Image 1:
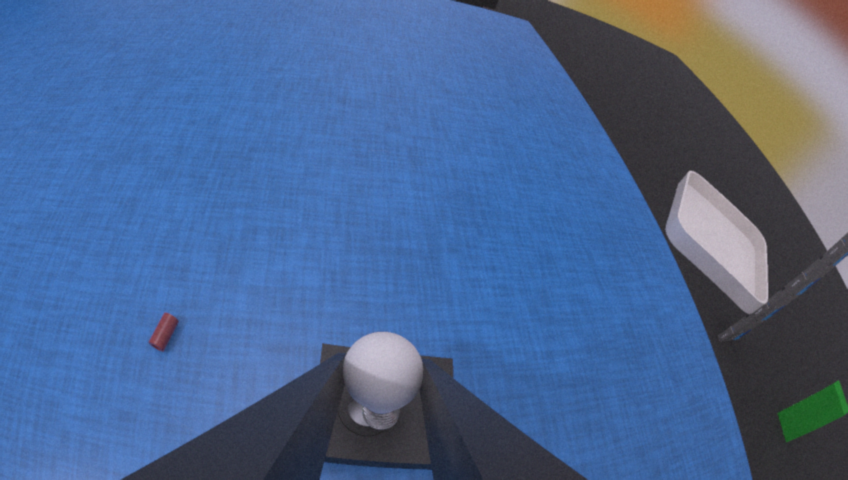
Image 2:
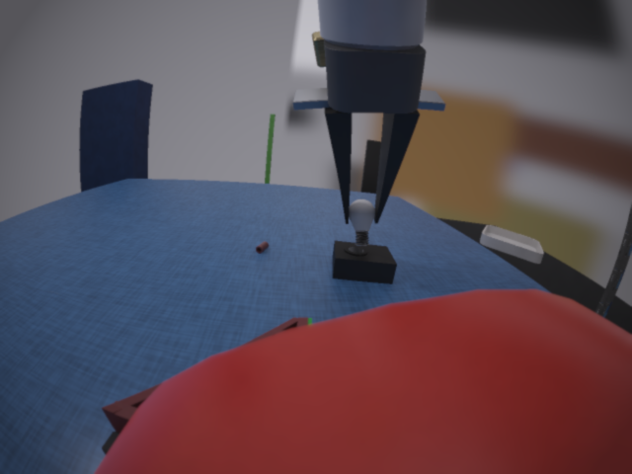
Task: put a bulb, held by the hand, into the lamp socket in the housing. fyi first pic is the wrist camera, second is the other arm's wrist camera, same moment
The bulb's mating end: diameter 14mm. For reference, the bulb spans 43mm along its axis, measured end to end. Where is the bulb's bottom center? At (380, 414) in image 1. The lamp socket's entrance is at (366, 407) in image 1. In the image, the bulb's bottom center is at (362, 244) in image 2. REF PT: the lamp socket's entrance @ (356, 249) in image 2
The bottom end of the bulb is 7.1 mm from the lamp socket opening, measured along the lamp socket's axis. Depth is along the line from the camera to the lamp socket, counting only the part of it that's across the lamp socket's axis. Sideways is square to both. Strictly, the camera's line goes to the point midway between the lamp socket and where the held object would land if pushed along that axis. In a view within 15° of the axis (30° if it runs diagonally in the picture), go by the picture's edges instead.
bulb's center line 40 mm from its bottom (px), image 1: (384, 353)
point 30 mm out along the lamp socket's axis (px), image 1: (379, 385)
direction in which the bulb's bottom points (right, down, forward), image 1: [-0.11, 0.78, 0.61]
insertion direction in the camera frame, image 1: [-0.26, 0.60, 0.76]
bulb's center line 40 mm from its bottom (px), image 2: (361, 202)
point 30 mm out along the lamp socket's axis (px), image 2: (360, 219)
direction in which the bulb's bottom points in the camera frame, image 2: [0.03, 1.00, 0.09]
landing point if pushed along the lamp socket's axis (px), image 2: (361, 251)
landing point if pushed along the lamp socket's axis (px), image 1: (377, 418)

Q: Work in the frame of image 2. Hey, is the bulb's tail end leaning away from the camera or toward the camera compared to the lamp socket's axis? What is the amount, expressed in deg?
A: away, 12°

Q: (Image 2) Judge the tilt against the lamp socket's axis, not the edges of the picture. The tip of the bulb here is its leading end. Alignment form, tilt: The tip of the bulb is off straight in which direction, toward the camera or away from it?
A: The tip is off straight by 12° toward the camera.

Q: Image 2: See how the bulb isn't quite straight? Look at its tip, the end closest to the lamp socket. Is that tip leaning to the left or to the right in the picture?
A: Right

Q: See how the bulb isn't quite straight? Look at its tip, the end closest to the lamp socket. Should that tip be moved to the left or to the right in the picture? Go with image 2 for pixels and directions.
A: Left

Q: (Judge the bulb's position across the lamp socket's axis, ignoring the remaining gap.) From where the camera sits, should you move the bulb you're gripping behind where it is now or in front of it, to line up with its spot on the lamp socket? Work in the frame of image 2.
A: Behind

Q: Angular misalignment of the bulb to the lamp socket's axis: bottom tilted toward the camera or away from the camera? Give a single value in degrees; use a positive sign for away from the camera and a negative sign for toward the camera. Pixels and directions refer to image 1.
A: -8

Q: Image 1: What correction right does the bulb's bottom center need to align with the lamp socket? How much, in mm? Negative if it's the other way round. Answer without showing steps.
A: -6

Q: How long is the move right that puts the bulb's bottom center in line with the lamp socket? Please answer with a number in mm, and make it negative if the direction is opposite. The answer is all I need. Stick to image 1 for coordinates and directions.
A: -6
